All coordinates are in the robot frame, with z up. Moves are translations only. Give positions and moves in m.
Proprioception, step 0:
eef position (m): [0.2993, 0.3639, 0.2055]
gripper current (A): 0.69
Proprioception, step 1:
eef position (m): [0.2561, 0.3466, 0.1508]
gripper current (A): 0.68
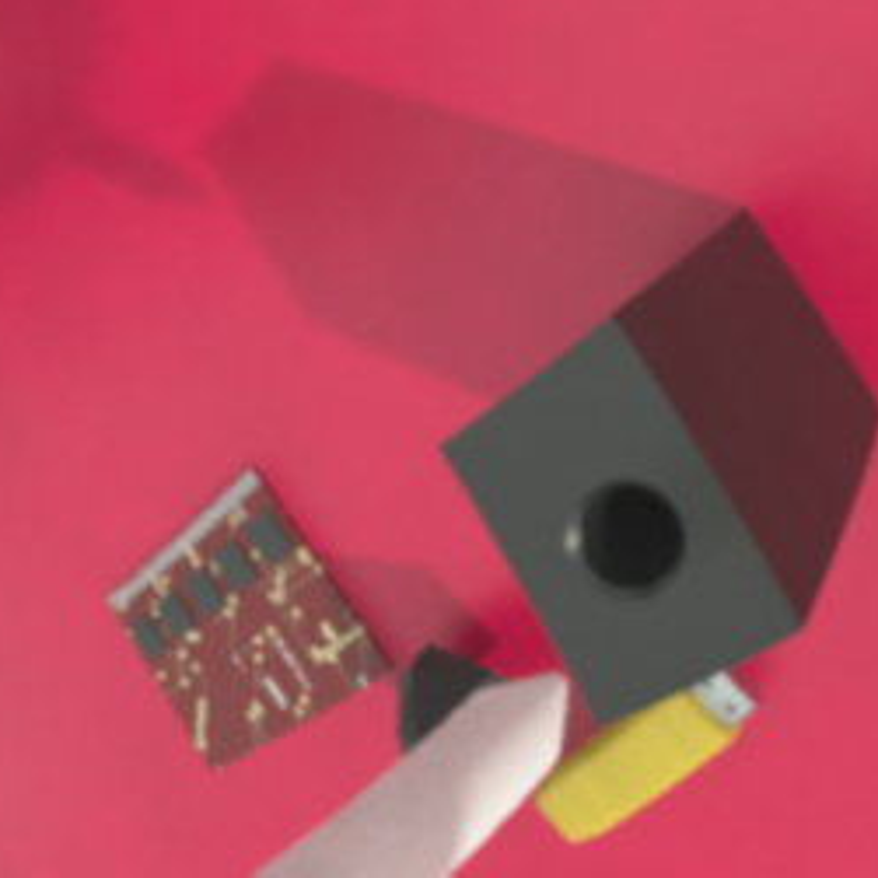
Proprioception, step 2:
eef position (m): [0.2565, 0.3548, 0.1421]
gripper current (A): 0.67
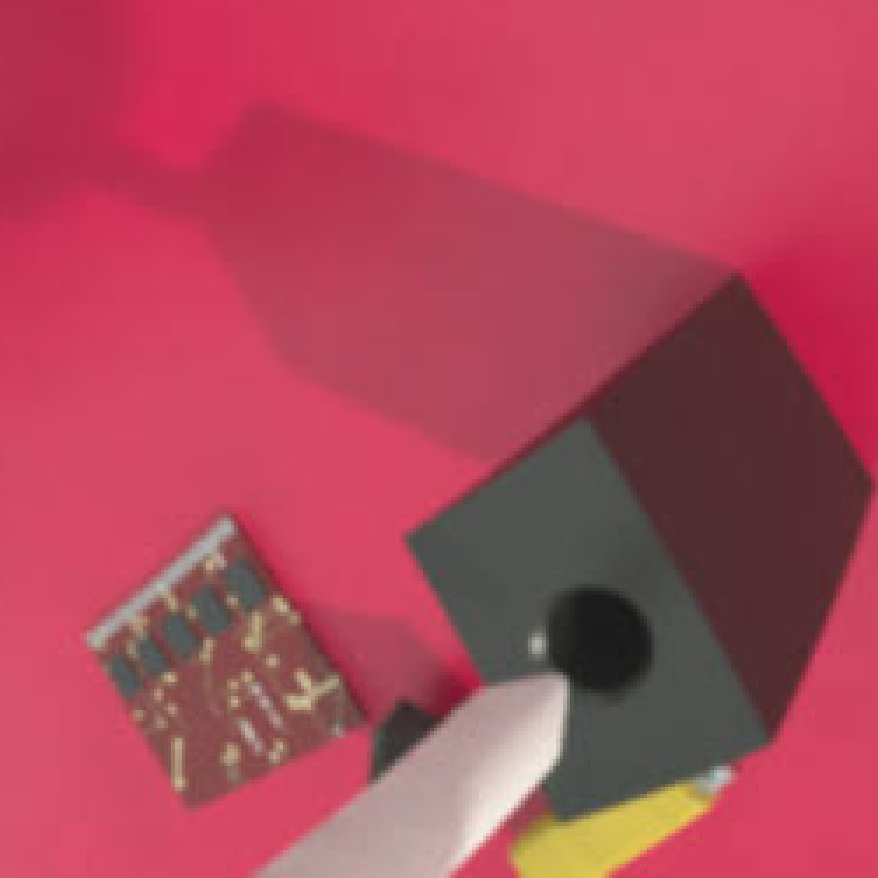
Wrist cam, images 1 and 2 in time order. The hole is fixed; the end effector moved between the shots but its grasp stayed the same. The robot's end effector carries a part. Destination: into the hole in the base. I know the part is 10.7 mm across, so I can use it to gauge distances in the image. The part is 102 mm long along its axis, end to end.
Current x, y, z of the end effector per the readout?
[0.2565, 0.3548, 0.1421]
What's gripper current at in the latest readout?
0.67 A
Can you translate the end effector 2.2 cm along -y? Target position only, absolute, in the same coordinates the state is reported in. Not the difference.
[0.2565, 0.3328, 0.1421]
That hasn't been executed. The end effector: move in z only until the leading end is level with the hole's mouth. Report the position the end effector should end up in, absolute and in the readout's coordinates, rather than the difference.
[0.2565, 0.3548, 0.1341]
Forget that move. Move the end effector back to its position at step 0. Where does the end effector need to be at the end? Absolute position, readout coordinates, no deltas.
[0.2993, 0.3639, 0.2055]
